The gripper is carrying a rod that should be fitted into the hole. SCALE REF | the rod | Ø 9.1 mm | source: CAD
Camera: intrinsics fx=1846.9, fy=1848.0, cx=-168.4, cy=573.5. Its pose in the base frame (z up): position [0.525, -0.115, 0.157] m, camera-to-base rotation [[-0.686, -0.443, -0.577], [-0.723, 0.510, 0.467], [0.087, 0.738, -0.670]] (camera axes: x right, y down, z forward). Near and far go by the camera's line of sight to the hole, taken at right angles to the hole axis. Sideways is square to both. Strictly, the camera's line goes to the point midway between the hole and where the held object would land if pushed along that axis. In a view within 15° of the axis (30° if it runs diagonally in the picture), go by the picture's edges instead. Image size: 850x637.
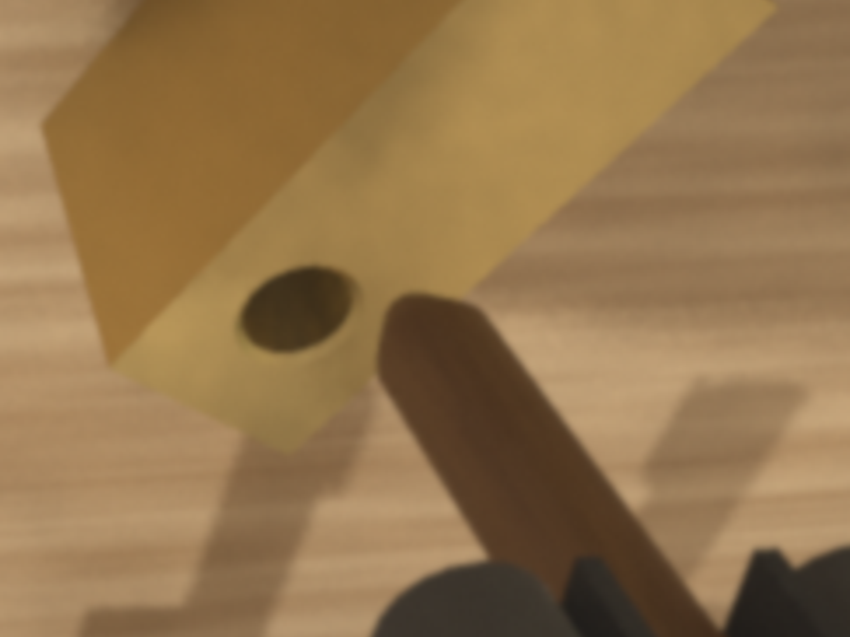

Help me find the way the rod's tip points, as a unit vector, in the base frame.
[-0.12, 0.12, -0.98]

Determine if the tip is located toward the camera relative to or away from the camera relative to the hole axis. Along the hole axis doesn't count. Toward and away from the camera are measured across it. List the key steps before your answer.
Tip at [410, 316], hole at [299, 316]
Gap along the axis ≈ 12.4 mm
Pushed straight in, it lands at [365, 219]
Its miss has a component of 62.1 px toward the camera
Scale that way ≈ 8.71 px/mm
Offset = 62.1 / 8.71 = 7.1 mm
So: toward

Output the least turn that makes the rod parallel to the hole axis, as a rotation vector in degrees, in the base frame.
[-7, -7, 0]

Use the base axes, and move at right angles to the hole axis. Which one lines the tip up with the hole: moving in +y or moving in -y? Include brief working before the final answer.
Move right ≈ -8.0 mm, along [-0.26, -0.96, 0.00]
Move away from the camera ≈ 7.1 mm, along [-0.96, 0.26, 0.00]
y: -8.0 × -0.96 + 7.1 × 0.26 = 9.5 mm
So: +y

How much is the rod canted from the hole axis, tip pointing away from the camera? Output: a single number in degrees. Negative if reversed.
9

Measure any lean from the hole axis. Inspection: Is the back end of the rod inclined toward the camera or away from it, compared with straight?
The back end is inclined 9° toward the camera.

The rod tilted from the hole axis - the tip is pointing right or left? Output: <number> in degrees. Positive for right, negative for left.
-5

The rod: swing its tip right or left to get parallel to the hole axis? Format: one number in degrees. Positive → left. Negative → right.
-5

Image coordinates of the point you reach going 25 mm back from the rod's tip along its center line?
[536, 502]

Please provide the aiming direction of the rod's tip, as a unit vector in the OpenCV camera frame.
[-0.09, -0.61, 0.79]

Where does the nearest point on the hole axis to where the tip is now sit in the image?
[338, 414]
